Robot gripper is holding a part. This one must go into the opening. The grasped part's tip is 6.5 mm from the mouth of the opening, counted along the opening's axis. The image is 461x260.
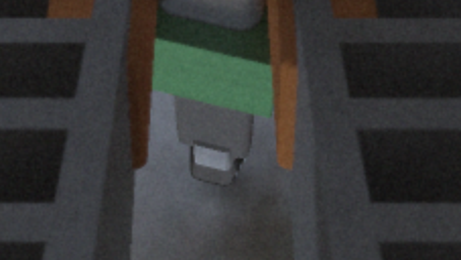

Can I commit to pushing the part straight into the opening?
Yes. It's lined up and straight, so guide it straight in.
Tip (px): [215, 151]
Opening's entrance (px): [214, 163]
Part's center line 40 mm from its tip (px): [213, 42]
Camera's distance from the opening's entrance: 15.8 cm
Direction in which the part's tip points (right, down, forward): [0.01, 0.50, 0.87]
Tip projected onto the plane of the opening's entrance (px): [215, 164]
